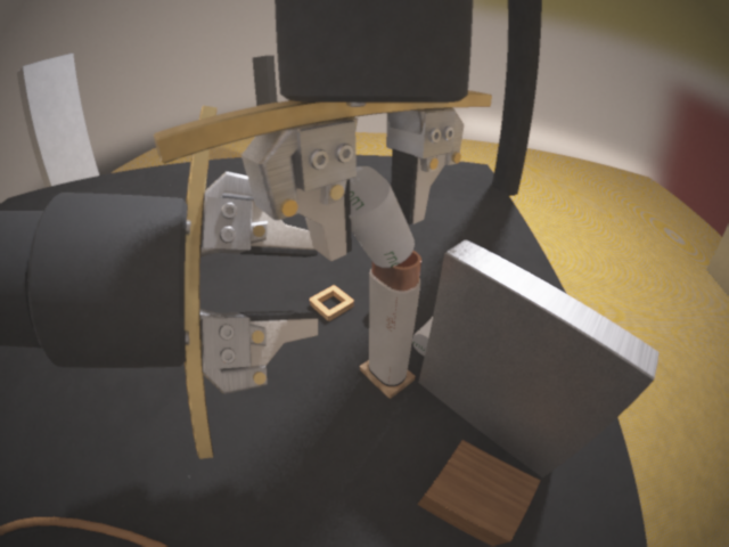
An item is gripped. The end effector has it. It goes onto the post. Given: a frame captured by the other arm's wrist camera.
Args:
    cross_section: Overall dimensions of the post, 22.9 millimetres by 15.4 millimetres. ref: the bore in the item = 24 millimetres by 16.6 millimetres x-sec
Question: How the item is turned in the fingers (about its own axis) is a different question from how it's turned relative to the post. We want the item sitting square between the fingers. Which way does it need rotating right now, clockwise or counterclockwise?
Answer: It needs rotating counterclockwise, by 16°.
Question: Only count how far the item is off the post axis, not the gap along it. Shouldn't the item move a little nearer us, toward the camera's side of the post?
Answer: No
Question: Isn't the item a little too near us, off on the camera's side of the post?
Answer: Yes
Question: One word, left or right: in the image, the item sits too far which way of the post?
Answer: left
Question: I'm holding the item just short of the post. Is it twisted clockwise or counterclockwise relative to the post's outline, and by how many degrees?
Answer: Clockwise, 16 degrees.
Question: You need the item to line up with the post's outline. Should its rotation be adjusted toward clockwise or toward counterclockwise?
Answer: It should be adjusted toward counterclockwise.
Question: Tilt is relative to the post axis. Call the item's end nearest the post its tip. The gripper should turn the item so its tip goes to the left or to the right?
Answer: So the tip goes to the left.
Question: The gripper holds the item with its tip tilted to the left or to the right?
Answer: The tip is tilted to the right.
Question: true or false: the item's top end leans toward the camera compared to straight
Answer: true
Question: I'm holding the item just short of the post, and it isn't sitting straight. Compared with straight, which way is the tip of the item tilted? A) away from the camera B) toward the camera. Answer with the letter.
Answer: A
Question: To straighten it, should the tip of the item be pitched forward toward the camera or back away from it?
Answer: The tip should be pitched forward toward the camera.
